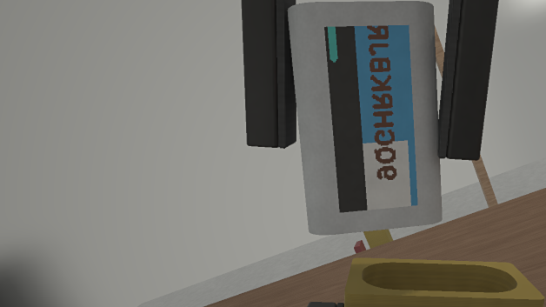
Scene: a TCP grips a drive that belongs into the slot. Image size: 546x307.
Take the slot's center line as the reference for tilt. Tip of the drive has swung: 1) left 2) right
2
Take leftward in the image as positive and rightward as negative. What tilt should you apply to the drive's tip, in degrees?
5°
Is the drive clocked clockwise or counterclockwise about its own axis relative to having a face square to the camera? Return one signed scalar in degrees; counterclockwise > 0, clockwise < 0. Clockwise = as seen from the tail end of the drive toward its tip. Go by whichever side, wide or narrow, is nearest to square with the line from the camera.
+8
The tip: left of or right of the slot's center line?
left
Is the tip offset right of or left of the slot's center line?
left
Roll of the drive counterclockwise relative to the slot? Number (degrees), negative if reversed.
+10
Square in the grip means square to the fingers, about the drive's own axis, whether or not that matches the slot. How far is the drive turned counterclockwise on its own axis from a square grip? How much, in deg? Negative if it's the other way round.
+13
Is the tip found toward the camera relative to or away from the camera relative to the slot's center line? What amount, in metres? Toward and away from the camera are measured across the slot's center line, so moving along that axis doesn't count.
away, 0.0009 m
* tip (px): x=375, y=223
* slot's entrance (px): x=438, y=276
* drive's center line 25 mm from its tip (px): x=368, y=122
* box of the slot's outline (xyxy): [361, 262, 517, 292]
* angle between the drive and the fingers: 10°
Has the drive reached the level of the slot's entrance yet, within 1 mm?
no
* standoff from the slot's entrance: 0.0127 m
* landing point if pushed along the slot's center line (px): x=374, y=271
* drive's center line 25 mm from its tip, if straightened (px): x=378, y=122
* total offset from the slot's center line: 0.0163 m
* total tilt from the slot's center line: 5°
